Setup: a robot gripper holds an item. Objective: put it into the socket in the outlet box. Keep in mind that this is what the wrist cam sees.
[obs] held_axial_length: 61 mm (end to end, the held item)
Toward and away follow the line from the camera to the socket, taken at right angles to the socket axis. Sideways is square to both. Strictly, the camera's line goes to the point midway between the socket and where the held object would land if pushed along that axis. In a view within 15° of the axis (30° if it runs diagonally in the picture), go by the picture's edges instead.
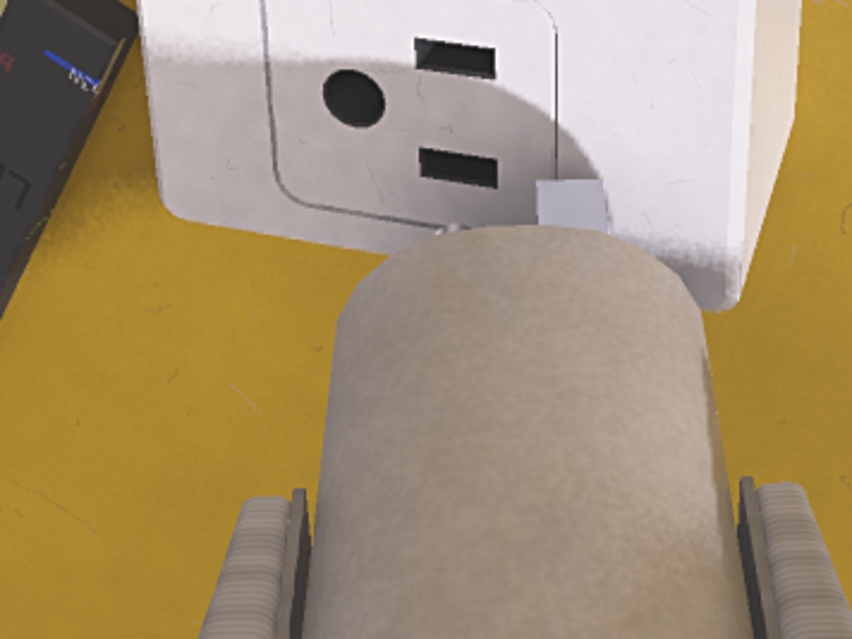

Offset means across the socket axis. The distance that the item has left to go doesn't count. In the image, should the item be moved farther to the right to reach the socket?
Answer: No
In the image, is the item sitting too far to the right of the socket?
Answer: Yes
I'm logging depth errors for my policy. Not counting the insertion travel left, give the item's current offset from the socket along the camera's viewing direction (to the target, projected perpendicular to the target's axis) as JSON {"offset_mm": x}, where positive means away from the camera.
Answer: {"offset_mm": 1.6}
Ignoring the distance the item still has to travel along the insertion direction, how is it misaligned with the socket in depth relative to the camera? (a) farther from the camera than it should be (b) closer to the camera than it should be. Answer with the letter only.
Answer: a
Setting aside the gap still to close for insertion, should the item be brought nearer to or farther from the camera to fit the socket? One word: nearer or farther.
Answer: nearer
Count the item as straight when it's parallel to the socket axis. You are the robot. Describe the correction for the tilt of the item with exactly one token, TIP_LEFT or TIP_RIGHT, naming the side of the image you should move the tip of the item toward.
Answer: TIP_RIGHT
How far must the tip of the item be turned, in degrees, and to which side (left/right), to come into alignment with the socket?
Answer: 17 degrees, right
